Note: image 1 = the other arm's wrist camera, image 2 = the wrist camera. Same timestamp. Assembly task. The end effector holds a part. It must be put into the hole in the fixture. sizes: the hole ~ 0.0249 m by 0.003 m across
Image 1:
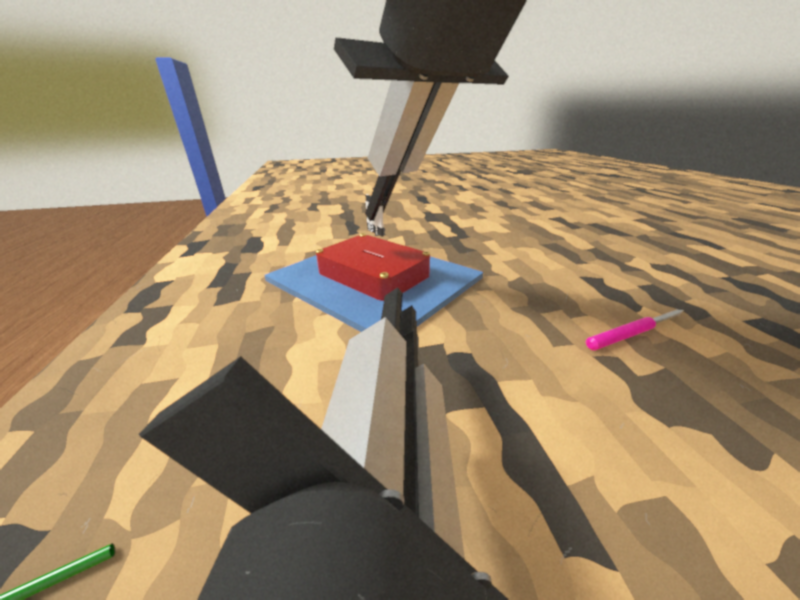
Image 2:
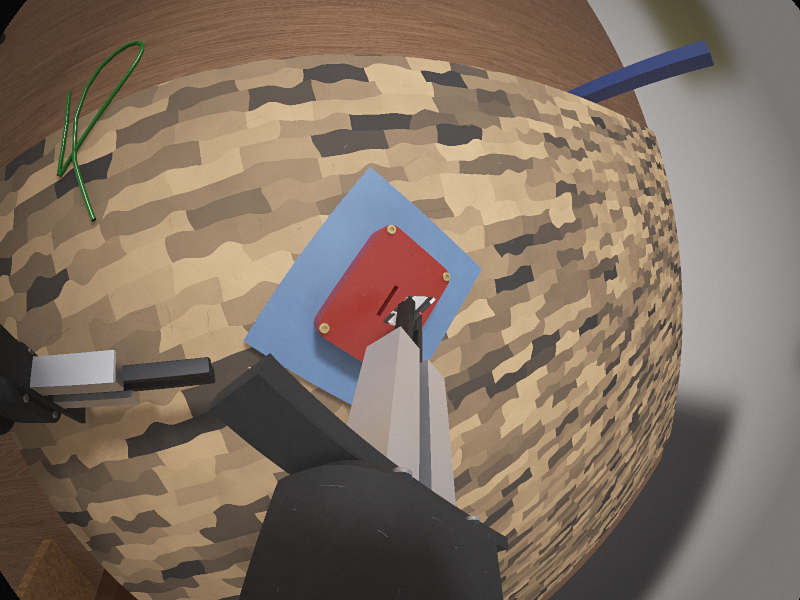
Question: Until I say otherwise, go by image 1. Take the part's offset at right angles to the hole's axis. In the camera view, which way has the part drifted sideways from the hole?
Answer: To the right
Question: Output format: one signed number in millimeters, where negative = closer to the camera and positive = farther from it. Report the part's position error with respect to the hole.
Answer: -3.5
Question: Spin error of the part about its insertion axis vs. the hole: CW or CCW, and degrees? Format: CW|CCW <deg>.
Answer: CW 14
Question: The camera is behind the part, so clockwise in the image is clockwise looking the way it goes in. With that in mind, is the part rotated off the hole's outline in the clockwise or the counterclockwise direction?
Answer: It's rotated off in the clockwise direction.
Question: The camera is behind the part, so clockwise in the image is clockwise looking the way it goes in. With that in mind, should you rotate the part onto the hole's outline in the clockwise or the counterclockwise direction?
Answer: Rotate it in the counterclockwise direction.
